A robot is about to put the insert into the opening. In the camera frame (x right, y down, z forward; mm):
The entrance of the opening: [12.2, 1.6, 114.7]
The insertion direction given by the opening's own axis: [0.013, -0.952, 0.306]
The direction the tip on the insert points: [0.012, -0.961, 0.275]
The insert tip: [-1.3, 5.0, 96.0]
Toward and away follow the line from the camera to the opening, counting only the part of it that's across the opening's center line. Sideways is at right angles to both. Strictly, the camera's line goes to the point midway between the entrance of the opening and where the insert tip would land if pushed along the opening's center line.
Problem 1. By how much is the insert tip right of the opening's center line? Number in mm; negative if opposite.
-12.5
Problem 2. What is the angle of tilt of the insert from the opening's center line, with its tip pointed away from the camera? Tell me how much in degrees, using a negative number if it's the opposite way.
-2
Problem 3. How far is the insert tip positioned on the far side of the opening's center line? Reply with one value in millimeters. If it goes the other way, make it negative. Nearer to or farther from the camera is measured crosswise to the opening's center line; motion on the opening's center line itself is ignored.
-17.4
